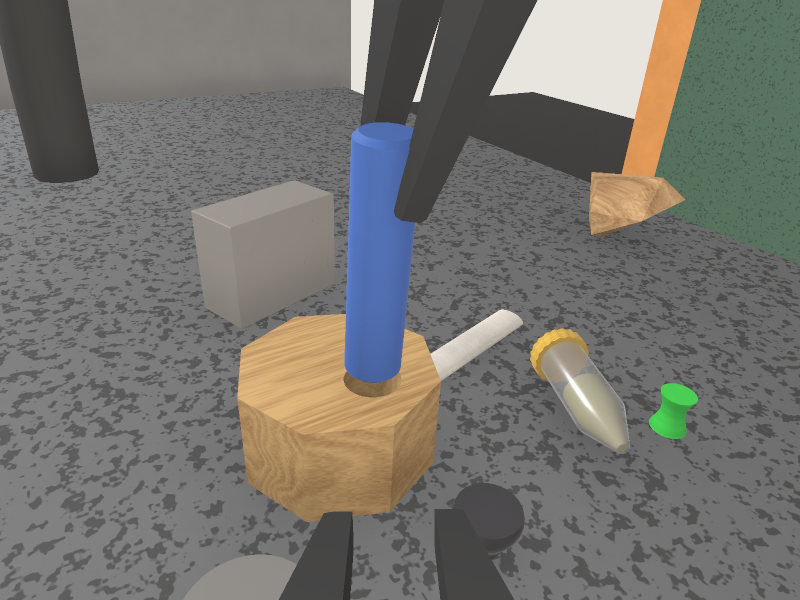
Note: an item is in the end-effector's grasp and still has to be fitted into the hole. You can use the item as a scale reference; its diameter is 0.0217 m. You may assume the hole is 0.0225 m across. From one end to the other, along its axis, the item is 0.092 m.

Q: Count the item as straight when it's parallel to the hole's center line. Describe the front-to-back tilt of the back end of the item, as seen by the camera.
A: Leaning toward the camera
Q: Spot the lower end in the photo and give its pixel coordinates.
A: [372, 367]
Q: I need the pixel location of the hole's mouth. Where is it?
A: [372, 378]
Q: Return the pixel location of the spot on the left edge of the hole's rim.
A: [343, 378]
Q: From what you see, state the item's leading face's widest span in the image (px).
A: 46 px
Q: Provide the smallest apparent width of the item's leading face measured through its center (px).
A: 29 px
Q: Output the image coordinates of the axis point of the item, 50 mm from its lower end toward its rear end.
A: [379, 253]
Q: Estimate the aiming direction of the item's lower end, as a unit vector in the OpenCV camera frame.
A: [-0.08, 0.83, 0.55]
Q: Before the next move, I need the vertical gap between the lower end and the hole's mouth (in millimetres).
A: 5.3 mm
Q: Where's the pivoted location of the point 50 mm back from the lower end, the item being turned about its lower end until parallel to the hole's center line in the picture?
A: [375, 249]
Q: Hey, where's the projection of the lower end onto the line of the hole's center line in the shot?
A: [372, 367]
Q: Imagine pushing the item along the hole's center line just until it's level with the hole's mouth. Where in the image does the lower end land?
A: [372, 378]
